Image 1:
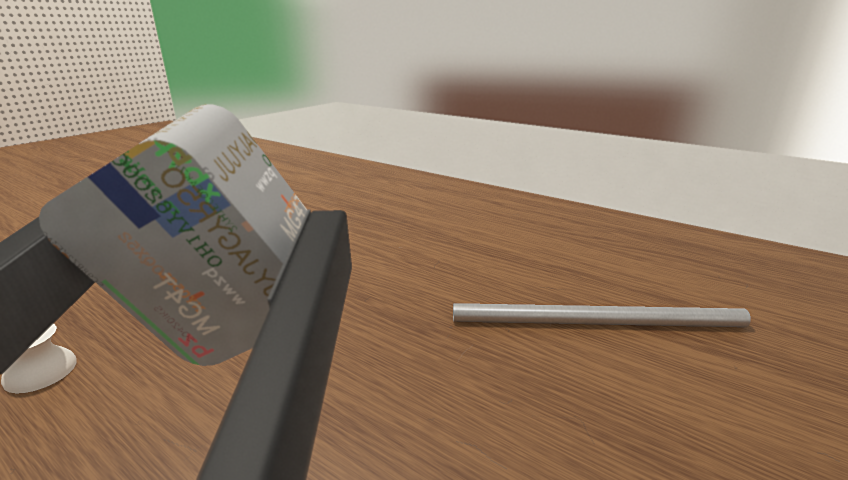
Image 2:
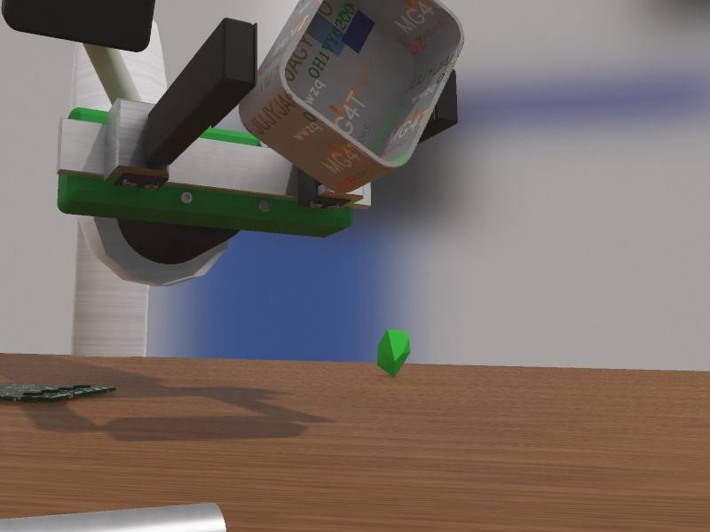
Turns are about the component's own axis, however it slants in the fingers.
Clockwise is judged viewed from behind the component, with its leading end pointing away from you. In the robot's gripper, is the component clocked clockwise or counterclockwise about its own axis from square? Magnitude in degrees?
28° counterclockwise
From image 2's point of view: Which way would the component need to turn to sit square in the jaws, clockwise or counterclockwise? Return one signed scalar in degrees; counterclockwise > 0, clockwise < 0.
28
